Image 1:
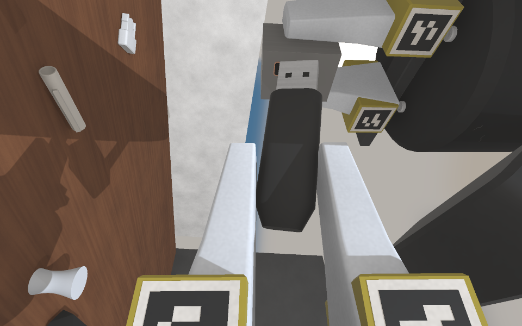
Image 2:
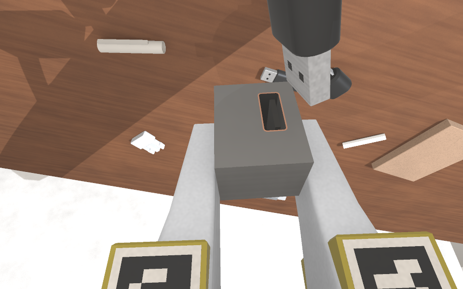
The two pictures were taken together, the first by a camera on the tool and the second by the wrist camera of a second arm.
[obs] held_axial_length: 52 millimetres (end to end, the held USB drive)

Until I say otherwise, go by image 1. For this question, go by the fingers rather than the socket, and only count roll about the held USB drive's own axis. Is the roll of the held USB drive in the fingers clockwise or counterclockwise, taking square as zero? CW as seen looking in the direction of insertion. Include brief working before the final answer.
Across its tip, its midline runs from (280, 65) to (318, 64)
Square in the fingers, that would run from (280, 63) to (318, 66)
So it's rolled about 12° counterclockwise
Final answer: Counterclockwise
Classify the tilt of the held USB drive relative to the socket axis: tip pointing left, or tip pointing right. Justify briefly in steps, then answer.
Tip at (299, 65)
50 mm back along its center line: (282, 222)
If it were straight, that would be at (317, 210)
The difference has a component of 37.2 px left
At about 4.3 px/mm, that's 37.2 / 4.3 = 8.7 mm
Its rear end leans asin(8.7 / 50) = 10° that way, so its tip points right
Final answer: Right
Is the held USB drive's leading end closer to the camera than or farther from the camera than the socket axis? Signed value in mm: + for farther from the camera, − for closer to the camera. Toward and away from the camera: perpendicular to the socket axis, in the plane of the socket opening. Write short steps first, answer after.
Image 1: tip at (299, 65), socket at (292, 69)
Image 2: tip at (306, 89), socket at (271, 110)
Let g be the gap along the axis, d the offset away from image 1's camera, and s the offset to the right in image 1
s ≈ 2.4 mm
In image 1 it looks -1.1 mm out along the axis: 0.61 g + 0.8 d - 0.02 s = -1.1
In image 2 it looks 5.7 mm out along the axis: 0.7 g - 0.33 d - 0.64 s = 5.7
Solving: g = 7.1 mm, d = -6.8 mm
Final answer: -6.8
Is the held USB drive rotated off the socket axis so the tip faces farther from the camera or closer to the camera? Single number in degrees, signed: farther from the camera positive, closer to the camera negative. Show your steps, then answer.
If it were straight, the held USB drive would be seen about 37° from end-on
It's seen about 49° from end-on
Its rear end leans 49 - 37 = 12° farther from the camera, so its tip points closer to the camera
Final answer: -12
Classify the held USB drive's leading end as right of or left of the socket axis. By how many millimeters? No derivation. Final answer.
2.4 mm right
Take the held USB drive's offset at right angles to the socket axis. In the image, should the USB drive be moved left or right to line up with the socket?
Left
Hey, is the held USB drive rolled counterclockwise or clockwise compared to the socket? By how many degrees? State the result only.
14° counterclockwise
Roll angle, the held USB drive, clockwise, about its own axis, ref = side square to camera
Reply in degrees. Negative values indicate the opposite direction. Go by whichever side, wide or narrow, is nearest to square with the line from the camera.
-10
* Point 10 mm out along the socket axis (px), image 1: (294, 88)
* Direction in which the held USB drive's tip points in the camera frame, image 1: [0.13, -0.92, 0.36]
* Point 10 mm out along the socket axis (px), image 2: (276, 78)
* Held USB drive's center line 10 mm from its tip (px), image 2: (304, 47)
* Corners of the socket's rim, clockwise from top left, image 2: (258, 94), (278, 92), (286, 129), (264, 130)
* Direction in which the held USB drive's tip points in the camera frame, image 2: [0.26, 0.65, 0.71]
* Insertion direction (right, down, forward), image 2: [0.03, 0.59, 0.81]
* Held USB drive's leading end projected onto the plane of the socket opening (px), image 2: (300, 111)
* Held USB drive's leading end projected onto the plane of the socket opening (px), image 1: (297, 51)
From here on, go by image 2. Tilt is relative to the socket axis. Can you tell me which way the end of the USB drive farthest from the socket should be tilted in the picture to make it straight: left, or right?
Right
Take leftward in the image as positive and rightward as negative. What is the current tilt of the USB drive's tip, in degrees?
-15°
